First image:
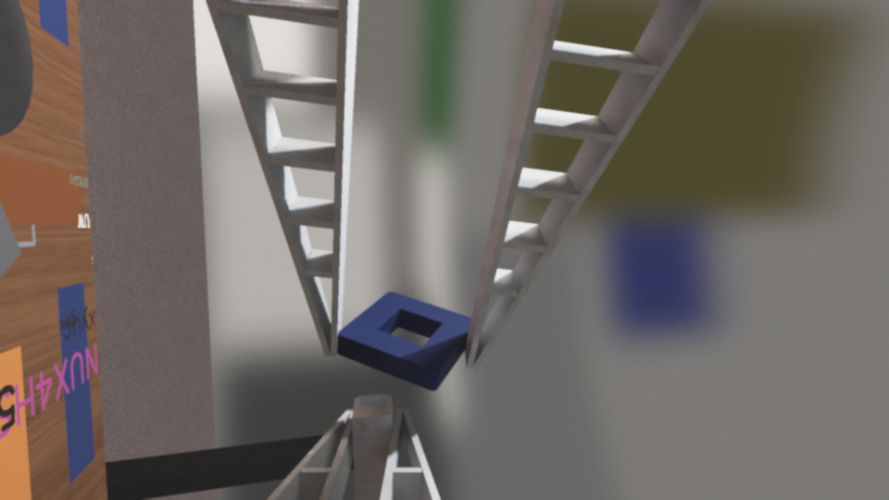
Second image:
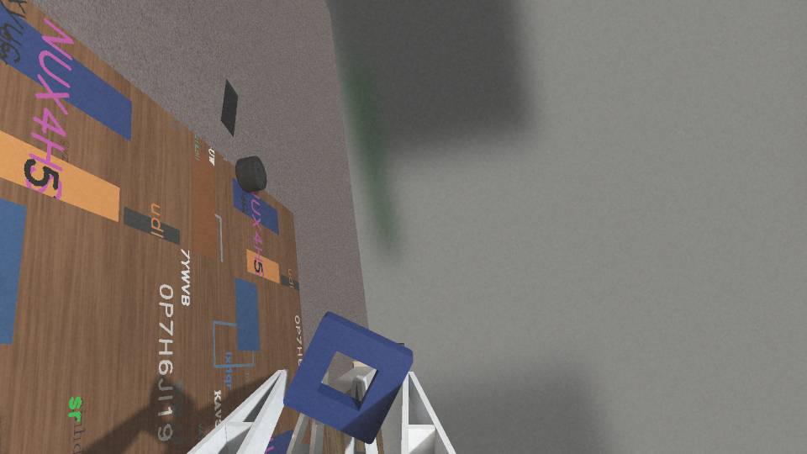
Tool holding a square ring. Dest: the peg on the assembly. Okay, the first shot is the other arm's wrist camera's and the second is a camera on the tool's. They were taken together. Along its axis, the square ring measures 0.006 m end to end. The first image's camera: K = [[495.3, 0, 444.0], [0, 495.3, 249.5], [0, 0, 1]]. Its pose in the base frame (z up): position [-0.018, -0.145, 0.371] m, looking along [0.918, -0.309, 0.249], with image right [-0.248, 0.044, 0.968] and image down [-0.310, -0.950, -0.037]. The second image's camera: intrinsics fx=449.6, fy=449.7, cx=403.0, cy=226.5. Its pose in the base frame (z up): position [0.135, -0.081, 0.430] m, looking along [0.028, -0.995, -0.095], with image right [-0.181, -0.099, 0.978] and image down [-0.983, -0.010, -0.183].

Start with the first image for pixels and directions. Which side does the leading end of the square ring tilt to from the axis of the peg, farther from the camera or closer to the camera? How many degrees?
13° farther
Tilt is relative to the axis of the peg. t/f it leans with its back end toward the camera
true
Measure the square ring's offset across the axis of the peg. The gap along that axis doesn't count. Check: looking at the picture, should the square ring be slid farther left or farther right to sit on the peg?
Farther left
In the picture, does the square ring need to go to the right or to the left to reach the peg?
It needs to go to the left.
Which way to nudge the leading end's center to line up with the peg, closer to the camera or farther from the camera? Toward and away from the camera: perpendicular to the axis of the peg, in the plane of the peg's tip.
Closer
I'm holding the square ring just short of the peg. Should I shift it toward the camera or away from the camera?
I should shift it toward the camera.
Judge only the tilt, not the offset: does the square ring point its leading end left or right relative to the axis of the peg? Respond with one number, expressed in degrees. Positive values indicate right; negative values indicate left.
-7
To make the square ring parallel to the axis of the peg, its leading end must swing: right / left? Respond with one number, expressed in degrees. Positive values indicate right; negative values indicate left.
7
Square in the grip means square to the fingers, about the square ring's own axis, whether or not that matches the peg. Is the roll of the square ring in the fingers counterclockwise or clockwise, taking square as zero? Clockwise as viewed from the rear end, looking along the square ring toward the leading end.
Clockwise
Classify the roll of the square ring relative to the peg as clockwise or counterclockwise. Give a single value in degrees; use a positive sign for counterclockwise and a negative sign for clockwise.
-28
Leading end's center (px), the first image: (408, 345)
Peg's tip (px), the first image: (372, 400)
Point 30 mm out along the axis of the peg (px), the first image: (368, 282)
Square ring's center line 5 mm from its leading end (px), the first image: (410, 330)
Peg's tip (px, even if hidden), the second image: (328, 410)
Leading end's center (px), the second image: (350, 372)
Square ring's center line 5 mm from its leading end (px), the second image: (348, 379)
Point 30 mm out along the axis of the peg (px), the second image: (291, 441)
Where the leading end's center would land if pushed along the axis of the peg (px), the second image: (357, 367)
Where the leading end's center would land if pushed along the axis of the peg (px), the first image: (409, 376)
